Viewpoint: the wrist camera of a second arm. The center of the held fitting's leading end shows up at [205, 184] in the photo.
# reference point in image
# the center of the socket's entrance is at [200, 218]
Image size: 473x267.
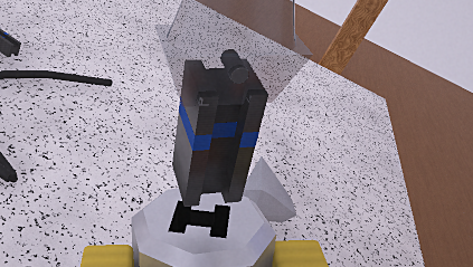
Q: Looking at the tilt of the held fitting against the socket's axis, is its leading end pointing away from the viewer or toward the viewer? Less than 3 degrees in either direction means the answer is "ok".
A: away
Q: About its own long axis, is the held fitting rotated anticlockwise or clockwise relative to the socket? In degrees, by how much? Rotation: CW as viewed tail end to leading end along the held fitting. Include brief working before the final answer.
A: Across its leading end, its midline runs from [178, 186] to [230, 182]
Matched to the socket, that would run from [178, 178] to [231, 189]
So it's rolled about 23° anticlockwise
Answer: anticlockwise, 23 degrees
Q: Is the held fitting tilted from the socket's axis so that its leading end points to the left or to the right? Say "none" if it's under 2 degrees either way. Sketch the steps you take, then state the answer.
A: Leading end at [205, 184]
30 mm back along its center line: [232, 37]
If it were straight, that would be at [211, 19]
The difference has a component of 20.6 px to the right
At about 6.64 px/mm, that's 20.6 / 6.64 = 3.1 mm
Its tail end leans asin(3.1 / 30) = 6° that way, so its leading end points to the left
Answer: left
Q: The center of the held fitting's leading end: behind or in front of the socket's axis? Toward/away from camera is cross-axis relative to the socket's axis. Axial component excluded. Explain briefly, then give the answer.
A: Leading end at [205, 184], socket at [200, 218]
Gap along the axis ≈ 8.5 mm
Pushed straight in, it lands at [203, 223]
Its miss has a component of 4.8 px toward the viewer
Scale that way ≈ 3.03 px/mm
Offset = 4.8 / 3.03 = 1.6 mm
Answer: in front
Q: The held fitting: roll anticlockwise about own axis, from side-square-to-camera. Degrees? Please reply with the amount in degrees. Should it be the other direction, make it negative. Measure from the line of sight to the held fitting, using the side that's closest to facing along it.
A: 22
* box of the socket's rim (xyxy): [168, 201, 230, 237]
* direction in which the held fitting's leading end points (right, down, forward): [-0.09, 0.79, 0.61]
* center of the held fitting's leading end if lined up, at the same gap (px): [202, 179]
